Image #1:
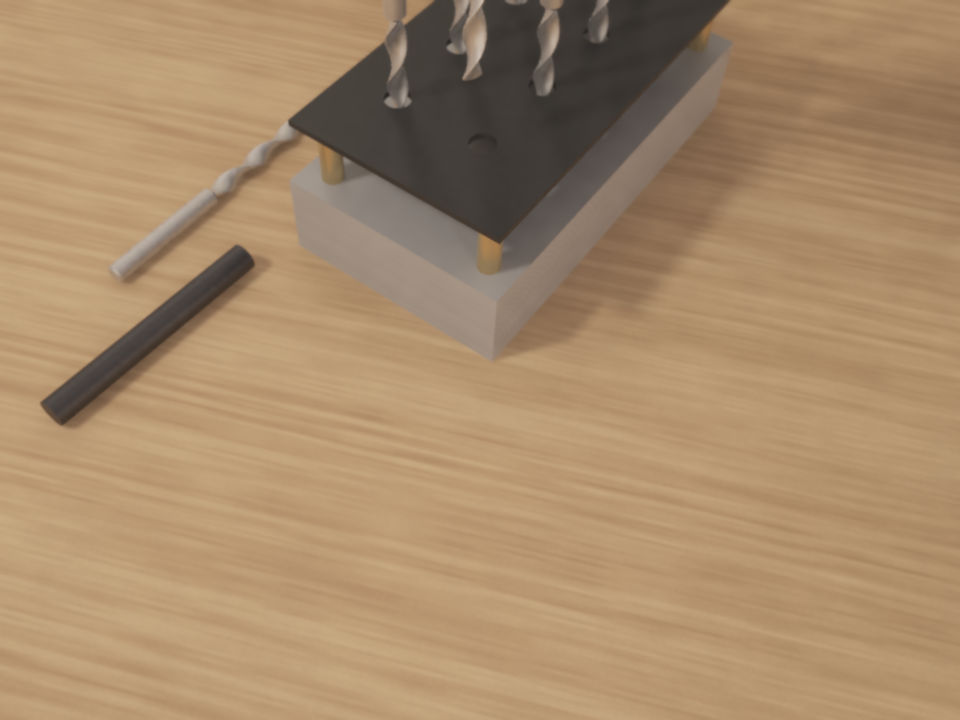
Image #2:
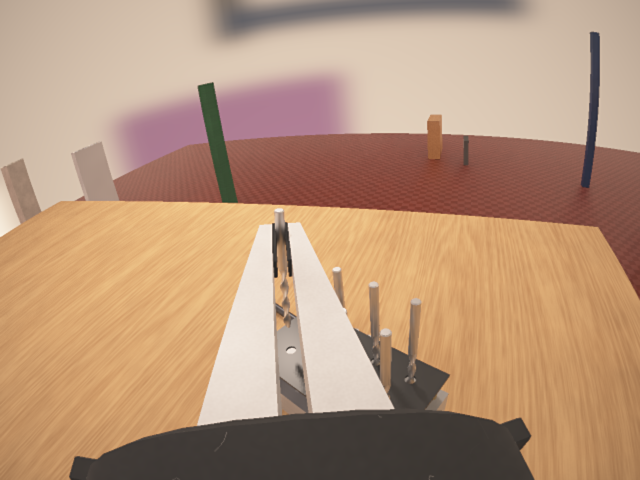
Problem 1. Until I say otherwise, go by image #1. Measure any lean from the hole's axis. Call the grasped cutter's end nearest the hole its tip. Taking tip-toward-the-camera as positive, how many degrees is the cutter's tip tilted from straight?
6.9 degrees

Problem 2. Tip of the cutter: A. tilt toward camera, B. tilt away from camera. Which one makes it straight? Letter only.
B

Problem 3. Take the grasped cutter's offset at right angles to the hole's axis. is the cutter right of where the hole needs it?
no

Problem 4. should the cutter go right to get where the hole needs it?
yes
